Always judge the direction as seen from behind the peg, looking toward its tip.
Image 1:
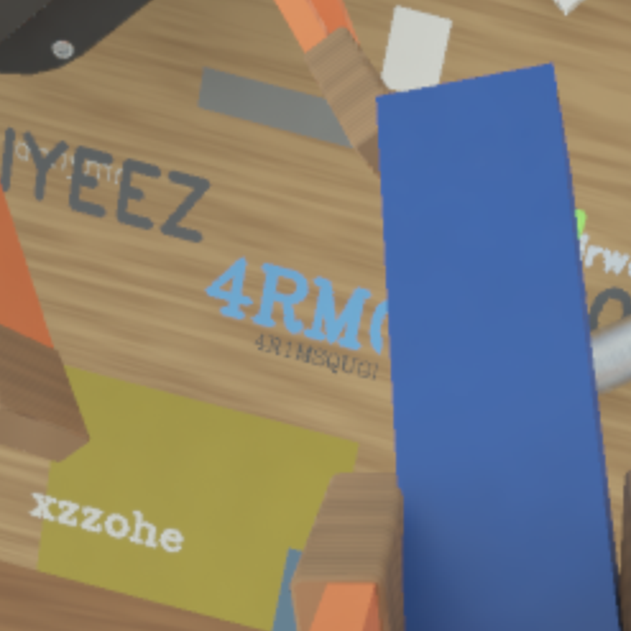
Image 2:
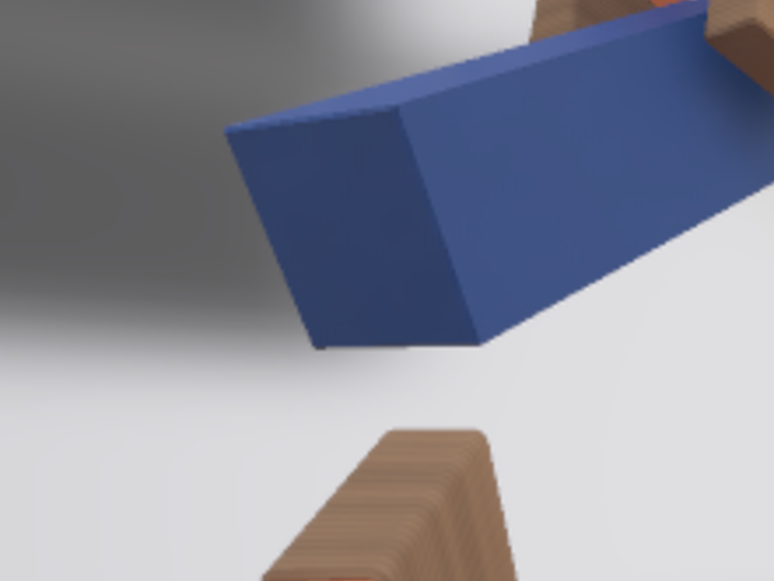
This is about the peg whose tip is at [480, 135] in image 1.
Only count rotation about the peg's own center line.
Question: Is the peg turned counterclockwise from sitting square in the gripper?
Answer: yes

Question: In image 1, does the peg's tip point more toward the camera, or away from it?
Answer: away
